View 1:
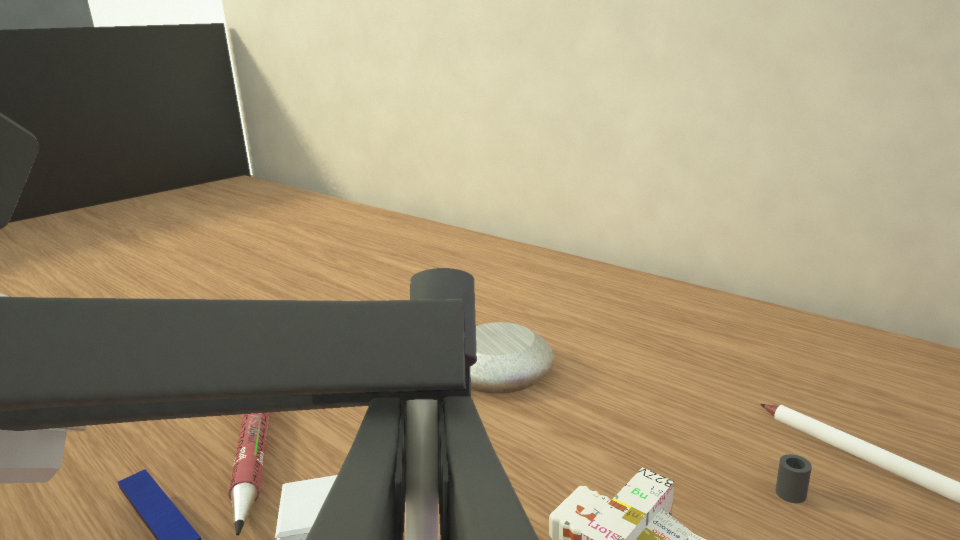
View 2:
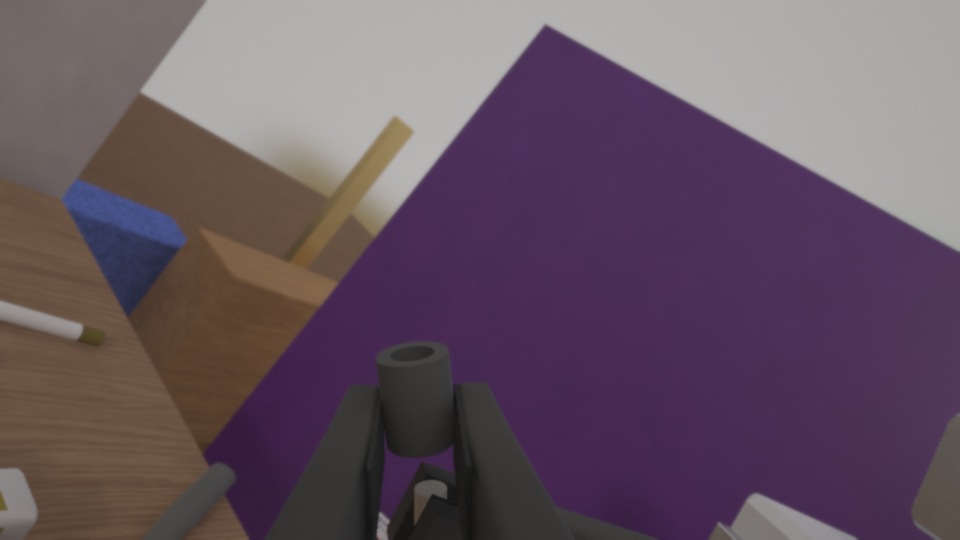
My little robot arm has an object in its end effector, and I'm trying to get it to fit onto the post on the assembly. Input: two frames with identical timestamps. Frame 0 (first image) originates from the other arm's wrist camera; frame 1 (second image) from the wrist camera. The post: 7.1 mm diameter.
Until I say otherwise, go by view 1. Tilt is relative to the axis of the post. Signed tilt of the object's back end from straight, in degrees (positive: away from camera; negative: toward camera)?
+6°
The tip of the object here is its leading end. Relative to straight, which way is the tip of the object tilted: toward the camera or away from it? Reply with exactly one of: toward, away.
toward
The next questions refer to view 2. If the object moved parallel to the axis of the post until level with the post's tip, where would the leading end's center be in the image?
(422, 477)
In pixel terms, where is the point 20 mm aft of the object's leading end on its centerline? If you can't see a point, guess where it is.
(412, 355)
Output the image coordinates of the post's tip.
(430, 488)
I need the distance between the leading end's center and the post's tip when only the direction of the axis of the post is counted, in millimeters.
9 mm
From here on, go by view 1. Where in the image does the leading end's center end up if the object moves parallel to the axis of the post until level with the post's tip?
(443, 401)
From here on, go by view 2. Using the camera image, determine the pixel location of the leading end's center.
(422, 440)
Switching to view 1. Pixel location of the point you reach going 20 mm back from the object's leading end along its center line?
(442, 282)
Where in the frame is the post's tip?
(421, 401)
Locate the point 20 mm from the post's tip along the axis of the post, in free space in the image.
(422, 314)
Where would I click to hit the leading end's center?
(443, 362)
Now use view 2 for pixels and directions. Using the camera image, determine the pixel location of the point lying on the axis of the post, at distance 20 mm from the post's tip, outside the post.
(430, 401)
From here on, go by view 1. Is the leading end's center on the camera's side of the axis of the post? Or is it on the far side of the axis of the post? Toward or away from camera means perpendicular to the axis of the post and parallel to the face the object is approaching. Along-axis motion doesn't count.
far side
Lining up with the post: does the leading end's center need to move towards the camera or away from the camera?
towards
